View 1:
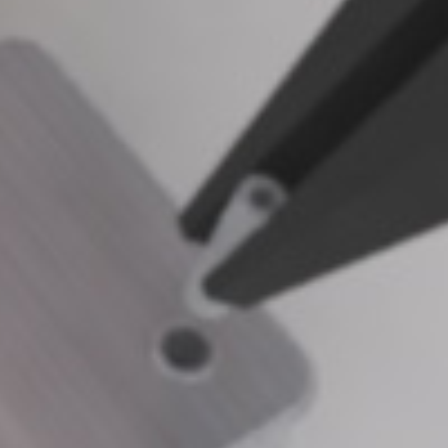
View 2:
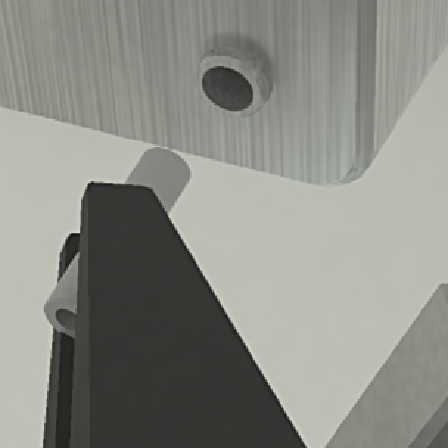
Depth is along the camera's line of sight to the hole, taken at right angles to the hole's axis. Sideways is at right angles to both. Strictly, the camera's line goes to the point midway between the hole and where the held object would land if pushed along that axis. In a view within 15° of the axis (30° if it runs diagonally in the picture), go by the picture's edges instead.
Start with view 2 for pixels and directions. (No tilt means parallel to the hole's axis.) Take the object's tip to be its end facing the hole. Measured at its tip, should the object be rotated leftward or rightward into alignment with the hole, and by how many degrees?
Rightward, 4°
